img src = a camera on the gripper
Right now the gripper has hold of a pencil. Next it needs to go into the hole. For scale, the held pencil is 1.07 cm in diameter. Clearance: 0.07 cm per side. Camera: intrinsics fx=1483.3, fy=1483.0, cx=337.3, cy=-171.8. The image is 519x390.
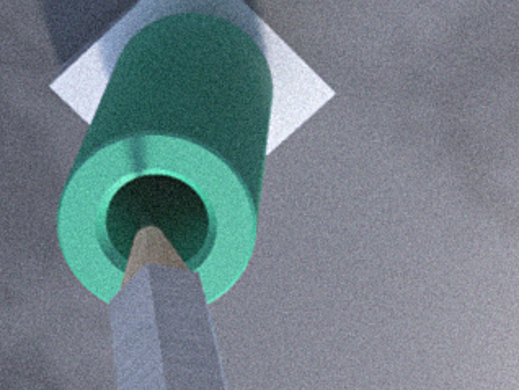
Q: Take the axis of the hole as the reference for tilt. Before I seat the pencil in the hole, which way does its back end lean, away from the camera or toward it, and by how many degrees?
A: Toward the camera, by 4 degrees.
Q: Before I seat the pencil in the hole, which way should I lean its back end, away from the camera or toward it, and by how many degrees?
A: Away from the camera, by 4 degrees.
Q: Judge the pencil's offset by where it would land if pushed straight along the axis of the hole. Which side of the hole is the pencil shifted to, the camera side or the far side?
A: The camera side, 1.2 mm.
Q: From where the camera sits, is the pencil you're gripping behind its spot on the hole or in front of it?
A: In front
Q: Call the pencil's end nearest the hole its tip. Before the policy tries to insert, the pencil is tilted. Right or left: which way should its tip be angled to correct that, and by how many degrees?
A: Right, 11 degrees
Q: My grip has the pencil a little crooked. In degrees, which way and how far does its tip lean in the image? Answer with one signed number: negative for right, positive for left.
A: 11°
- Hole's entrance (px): (156, 226)
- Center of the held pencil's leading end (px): (146, 219)
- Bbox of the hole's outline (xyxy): [104, 177, 207, 273]
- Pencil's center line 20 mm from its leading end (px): (160, 304)
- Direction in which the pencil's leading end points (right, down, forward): [-0.20, -0.18, 0.96]
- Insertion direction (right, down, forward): [0.00, -0.20, 0.98]
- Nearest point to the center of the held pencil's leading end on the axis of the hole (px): (154, 231)
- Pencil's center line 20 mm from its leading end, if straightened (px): (120, 310)
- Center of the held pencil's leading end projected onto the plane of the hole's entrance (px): (147, 213)
